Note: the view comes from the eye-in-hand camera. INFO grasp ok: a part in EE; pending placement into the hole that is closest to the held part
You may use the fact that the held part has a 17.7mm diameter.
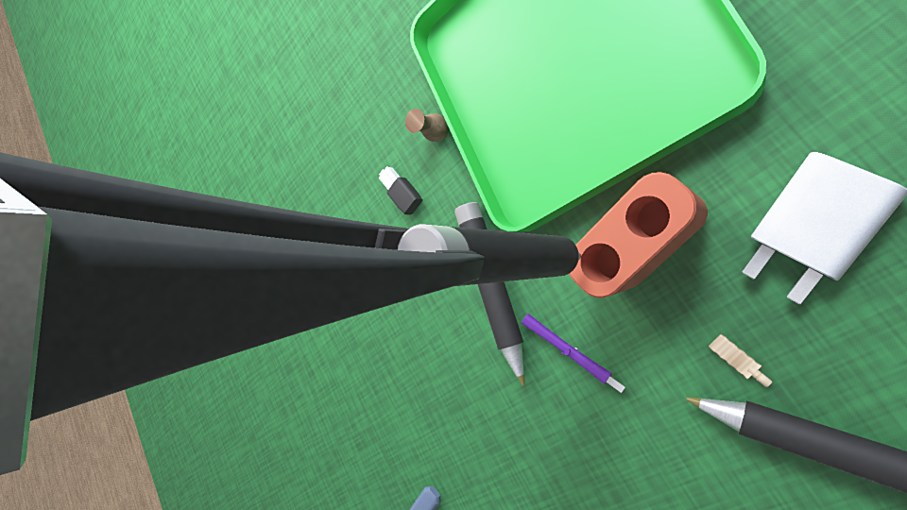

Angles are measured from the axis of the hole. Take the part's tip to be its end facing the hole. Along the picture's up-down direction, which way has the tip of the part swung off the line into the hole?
Downward
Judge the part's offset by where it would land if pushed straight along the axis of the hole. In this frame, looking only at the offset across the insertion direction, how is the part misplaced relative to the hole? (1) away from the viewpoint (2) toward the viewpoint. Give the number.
1
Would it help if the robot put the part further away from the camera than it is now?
No
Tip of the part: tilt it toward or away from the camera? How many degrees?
Away, 2°
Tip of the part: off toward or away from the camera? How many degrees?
Toward, 2°
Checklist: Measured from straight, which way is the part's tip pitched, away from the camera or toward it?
The tip is pitched 2° toward the camera.
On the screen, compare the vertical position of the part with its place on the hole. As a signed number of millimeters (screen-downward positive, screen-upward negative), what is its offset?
-4 mm
